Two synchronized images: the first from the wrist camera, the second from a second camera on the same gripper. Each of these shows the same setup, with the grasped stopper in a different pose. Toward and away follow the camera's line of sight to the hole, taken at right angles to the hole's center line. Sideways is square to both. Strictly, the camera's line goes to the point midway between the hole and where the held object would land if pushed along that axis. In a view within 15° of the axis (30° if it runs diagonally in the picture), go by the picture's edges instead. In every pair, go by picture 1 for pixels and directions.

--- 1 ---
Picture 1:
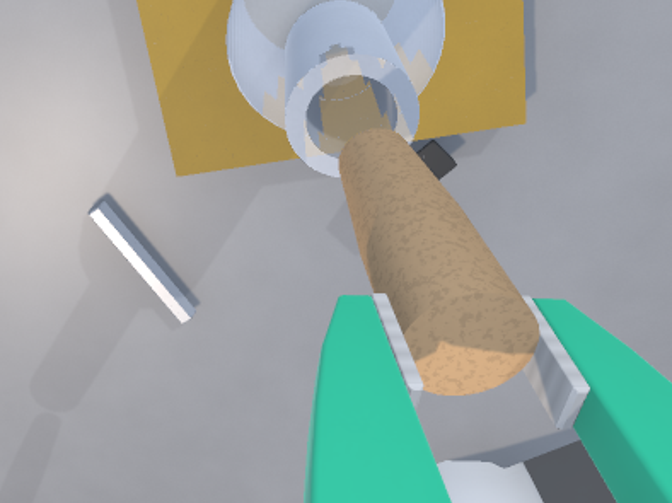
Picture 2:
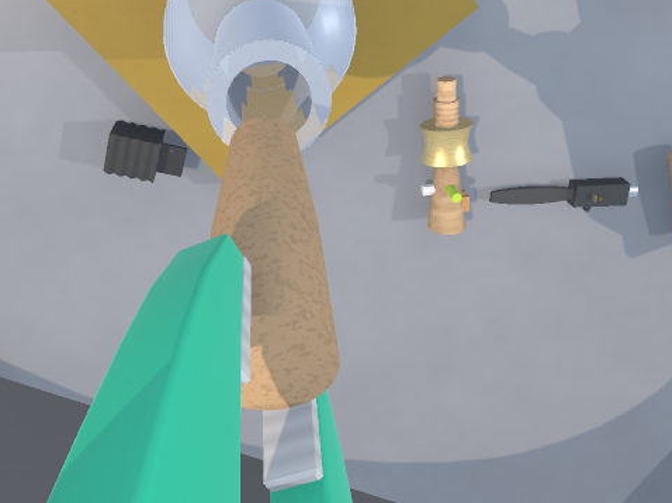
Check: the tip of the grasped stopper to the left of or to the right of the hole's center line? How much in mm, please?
2 mm right
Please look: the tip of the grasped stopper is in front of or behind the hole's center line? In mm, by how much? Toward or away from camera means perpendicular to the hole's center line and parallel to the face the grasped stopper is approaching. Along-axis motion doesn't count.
4 mm behind
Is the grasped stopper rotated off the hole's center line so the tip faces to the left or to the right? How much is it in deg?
6 degrees left
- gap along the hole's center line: 11 mm

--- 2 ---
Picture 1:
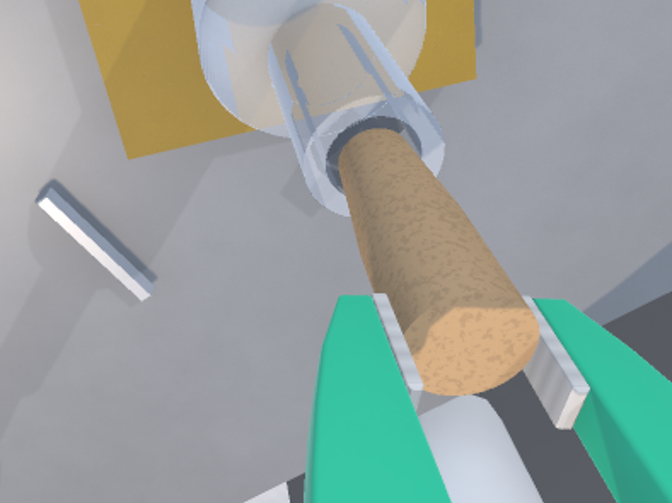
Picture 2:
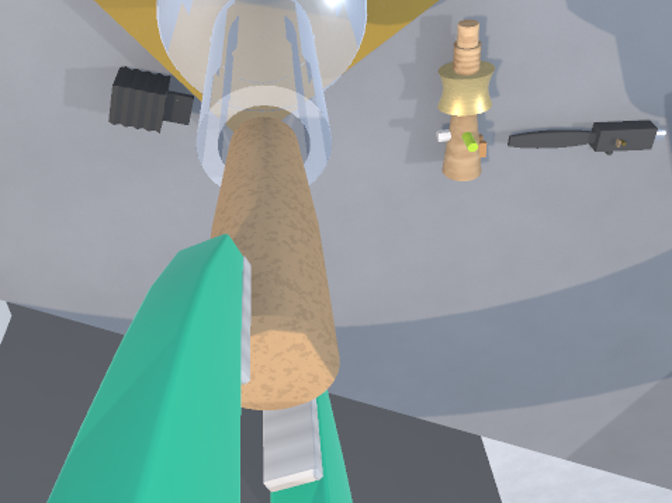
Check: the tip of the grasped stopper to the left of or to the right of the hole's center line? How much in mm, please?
0 mm
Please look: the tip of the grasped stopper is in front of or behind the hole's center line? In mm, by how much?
0 mm
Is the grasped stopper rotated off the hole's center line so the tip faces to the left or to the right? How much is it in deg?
0 degrees
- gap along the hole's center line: 0 mm

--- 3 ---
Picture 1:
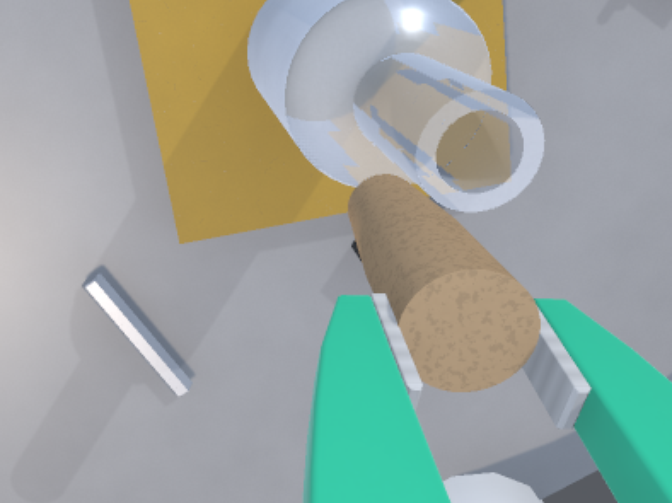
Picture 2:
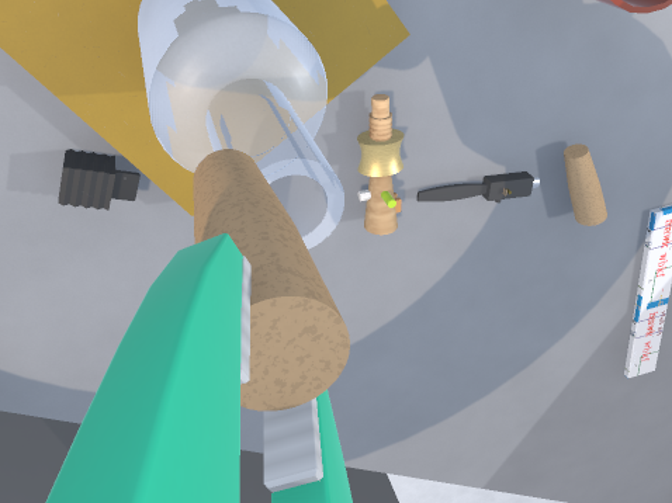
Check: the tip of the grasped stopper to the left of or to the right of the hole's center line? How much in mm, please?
19 mm left
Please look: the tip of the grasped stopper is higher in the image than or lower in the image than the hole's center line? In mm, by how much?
6 mm lower
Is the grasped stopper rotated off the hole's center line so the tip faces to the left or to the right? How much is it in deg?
3 degrees right
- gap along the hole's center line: 12 mm

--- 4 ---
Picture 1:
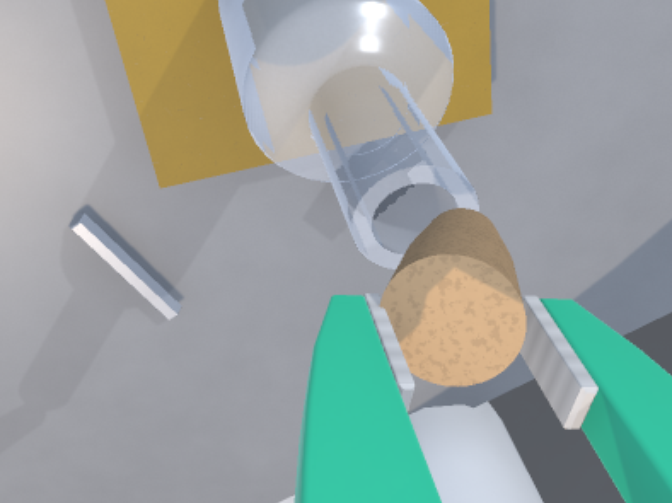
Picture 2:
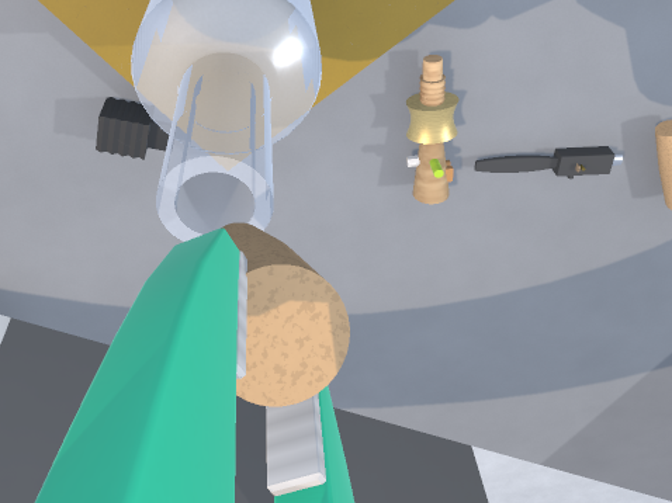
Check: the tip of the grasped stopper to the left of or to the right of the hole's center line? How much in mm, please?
5 mm right
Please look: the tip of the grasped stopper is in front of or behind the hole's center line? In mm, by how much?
1 mm in front
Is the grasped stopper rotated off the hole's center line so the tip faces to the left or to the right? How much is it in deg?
8 degrees right
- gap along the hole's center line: 12 mm

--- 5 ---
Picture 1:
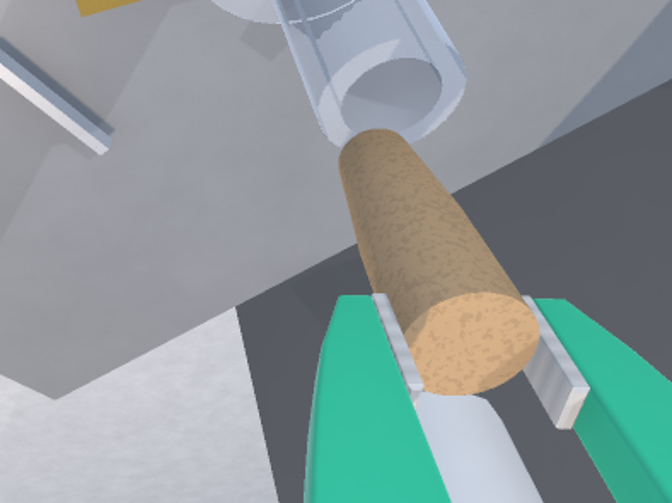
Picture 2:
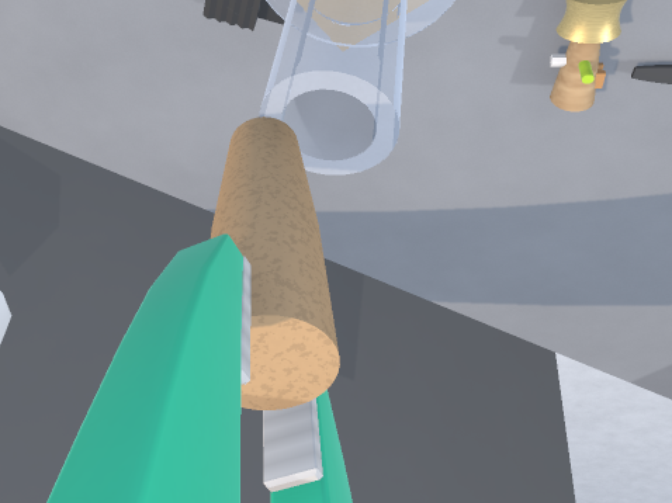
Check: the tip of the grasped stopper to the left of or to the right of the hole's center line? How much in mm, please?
6 mm left
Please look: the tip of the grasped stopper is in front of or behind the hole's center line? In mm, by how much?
9 mm behind
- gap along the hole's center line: 2 mm
